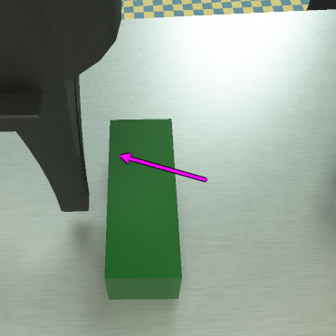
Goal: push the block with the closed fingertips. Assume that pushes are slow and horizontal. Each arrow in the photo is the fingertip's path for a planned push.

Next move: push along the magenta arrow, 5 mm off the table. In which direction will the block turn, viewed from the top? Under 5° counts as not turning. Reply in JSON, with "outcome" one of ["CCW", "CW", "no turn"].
{"outcome": "CCW"}
